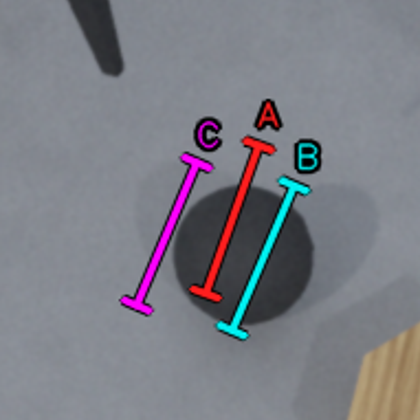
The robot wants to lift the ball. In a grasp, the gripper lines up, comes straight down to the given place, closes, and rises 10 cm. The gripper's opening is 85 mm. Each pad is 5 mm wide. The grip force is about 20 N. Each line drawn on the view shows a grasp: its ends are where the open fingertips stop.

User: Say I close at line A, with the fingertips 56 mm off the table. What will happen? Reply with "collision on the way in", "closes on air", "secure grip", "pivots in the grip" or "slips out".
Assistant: slips out
